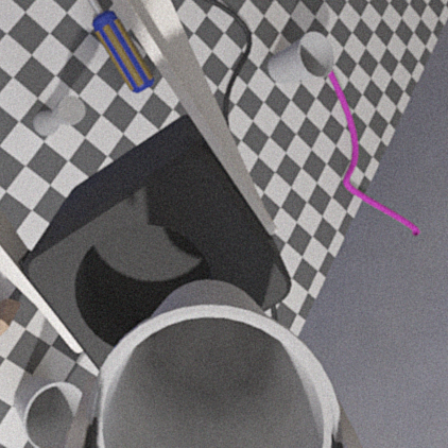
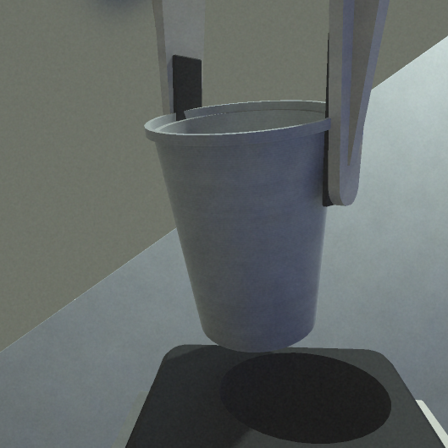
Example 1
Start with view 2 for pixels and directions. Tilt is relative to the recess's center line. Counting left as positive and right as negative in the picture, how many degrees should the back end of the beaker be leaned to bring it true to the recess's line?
-4°
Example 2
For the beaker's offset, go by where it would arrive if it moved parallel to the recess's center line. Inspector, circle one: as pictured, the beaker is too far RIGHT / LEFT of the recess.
Left
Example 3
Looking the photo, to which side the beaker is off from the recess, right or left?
Left
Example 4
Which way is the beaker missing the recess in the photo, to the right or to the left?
It's missing it to the left.
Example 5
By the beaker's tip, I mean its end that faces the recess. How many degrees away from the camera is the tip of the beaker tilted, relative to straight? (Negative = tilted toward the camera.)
12°
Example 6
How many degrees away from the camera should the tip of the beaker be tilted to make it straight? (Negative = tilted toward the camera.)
-12°
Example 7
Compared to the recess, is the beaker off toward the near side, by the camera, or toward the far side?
Toward the far side, 14.6 mm.
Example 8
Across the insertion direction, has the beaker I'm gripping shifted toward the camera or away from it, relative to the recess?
It has shifted away from the camera.
